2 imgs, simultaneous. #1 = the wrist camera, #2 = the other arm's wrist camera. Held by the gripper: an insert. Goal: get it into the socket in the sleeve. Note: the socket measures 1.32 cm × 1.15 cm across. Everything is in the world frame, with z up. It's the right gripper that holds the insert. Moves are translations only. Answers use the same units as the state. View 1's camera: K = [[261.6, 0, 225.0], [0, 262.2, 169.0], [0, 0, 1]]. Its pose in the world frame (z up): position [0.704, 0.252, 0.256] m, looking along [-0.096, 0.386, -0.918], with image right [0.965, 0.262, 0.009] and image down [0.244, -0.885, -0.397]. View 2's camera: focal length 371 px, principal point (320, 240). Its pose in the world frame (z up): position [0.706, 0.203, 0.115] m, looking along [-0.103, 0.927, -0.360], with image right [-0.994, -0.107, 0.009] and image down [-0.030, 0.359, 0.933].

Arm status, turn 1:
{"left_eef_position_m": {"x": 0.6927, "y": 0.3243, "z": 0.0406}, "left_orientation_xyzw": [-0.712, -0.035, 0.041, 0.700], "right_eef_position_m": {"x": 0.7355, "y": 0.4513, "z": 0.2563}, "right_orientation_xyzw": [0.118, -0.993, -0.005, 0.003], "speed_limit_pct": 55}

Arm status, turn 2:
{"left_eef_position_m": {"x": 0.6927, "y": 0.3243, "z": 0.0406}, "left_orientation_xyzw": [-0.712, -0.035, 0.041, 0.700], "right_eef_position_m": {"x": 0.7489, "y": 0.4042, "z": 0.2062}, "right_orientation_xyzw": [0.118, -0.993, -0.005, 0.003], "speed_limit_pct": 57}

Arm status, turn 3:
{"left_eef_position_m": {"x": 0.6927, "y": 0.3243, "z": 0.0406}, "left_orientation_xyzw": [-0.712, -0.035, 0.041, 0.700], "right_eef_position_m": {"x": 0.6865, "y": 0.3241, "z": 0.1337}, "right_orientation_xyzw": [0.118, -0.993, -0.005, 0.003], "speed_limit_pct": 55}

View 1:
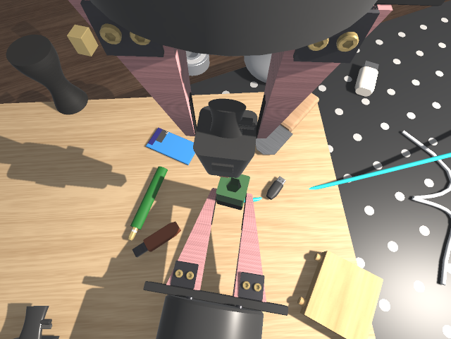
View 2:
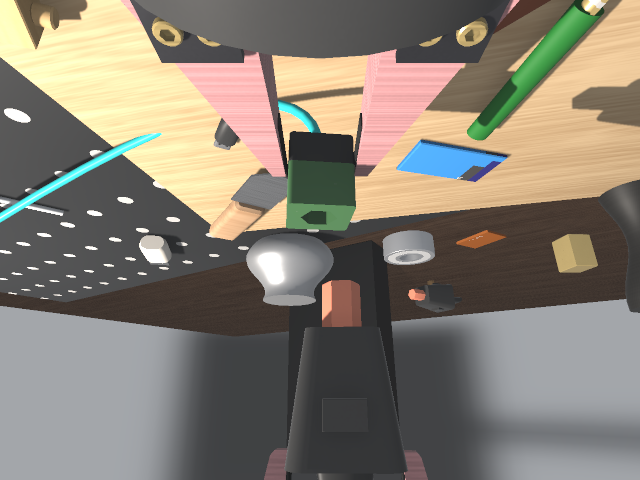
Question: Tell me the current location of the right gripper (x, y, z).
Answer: {"x": 0.6865, "y": 0.3241, "z": 0.1337}
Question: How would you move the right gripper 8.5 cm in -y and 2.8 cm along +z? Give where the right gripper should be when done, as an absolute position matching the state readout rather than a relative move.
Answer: {"x": 0.6865, "y": 0.2391, "z": 0.1617}
